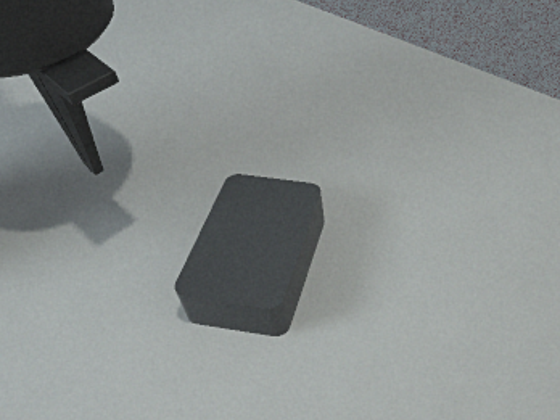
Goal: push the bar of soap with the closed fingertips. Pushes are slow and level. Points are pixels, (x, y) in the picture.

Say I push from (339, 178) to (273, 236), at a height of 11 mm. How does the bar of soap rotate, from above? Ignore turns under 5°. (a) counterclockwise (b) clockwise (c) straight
c
